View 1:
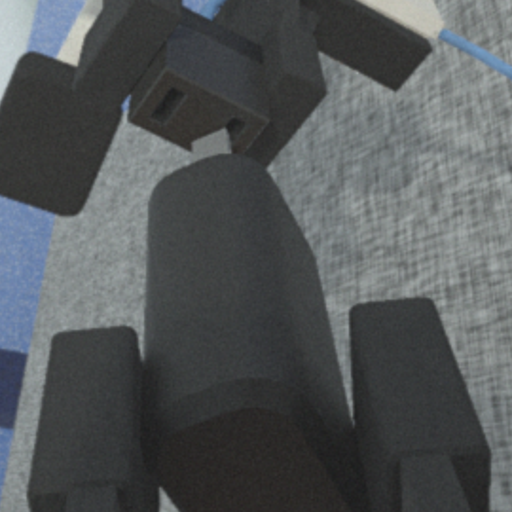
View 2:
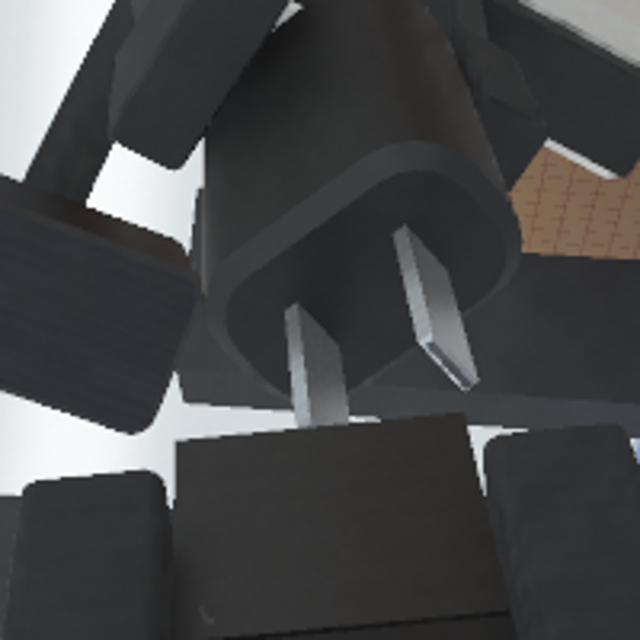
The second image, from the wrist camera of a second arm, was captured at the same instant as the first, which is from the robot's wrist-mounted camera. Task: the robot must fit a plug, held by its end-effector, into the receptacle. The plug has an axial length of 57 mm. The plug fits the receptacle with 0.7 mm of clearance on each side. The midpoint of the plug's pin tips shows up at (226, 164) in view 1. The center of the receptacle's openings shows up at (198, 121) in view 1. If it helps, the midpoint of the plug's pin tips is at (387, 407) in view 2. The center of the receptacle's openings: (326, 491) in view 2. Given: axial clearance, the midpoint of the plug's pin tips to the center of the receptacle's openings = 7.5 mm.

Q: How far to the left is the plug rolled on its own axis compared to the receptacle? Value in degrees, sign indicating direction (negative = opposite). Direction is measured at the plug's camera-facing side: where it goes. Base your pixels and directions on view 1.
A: -33
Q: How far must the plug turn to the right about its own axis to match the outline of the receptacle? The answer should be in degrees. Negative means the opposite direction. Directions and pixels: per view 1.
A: -33
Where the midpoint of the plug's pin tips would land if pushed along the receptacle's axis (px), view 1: (225, 135)
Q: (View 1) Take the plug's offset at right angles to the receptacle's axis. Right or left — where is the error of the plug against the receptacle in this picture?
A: Right
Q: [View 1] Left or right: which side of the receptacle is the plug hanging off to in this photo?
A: right
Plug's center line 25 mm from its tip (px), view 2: (354, 230)
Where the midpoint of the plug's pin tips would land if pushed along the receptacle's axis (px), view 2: (400, 483)
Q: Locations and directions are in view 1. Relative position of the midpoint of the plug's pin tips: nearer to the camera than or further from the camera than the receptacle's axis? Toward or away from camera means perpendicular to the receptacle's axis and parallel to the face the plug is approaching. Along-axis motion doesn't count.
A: Further
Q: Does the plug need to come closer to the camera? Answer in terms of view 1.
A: Yes.
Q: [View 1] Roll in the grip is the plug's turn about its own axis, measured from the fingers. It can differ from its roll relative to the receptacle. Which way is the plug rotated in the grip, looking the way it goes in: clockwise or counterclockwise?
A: counterclockwise
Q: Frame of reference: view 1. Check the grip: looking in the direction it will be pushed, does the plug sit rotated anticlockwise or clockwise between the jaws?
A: It sits rotated anticlockwise between the jaws.
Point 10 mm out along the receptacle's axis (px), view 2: (315, 393)
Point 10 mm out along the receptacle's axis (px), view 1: (198, 160)
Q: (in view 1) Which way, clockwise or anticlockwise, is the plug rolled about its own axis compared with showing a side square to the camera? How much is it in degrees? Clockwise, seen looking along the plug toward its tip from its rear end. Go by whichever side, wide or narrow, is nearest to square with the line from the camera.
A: 20° anticlockwise
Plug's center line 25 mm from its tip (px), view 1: (237, 274)
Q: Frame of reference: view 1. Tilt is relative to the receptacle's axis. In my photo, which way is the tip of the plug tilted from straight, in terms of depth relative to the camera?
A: Away from the camera
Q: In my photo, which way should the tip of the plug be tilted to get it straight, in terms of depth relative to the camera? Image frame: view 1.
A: Toward the camera
